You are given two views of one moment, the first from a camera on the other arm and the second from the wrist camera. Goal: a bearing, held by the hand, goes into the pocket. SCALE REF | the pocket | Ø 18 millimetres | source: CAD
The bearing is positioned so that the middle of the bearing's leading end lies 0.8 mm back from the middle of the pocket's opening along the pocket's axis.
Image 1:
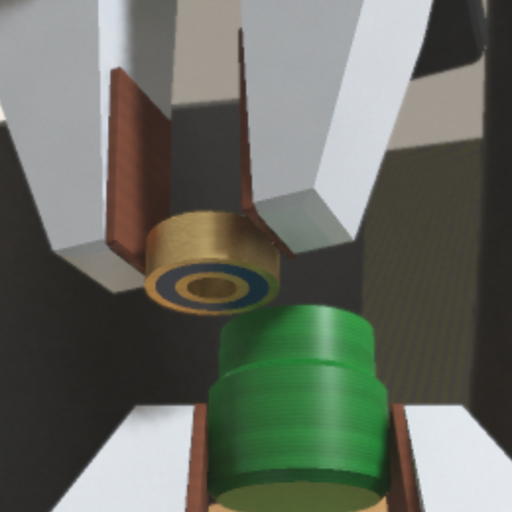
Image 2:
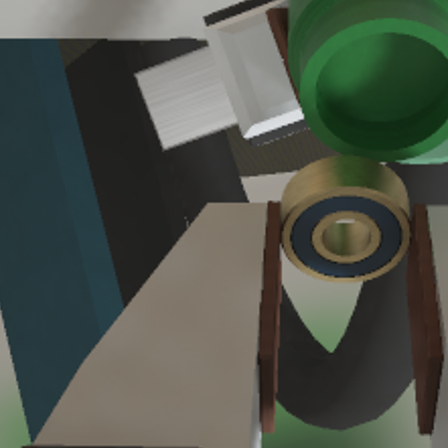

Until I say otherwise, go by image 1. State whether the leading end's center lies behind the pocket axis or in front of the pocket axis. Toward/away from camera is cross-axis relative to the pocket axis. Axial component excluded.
in front
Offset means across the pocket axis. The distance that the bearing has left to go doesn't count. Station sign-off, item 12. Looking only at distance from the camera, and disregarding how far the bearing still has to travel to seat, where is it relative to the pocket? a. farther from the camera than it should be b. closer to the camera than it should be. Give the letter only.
b
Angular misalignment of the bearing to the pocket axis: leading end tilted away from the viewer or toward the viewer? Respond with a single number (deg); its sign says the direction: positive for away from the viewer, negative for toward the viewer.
0
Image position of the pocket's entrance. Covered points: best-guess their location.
(296, 335)
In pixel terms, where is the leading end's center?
(212, 288)
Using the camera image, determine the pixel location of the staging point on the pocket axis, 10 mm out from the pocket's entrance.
(295, 272)
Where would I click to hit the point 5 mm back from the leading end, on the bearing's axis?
(212, 253)
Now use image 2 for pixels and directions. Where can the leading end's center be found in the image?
(344, 205)
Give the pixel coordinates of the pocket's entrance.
(386, 94)
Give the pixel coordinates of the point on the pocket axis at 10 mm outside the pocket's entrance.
(391, 142)
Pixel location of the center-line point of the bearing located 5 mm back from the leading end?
(345, 230)
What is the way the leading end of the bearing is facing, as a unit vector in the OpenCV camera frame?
[-0.02, -0.64, 0.76]
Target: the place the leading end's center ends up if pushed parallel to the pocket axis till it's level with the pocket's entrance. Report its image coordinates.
(344, 201)
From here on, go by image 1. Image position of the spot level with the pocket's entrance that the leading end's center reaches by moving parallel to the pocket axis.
(212, 294)
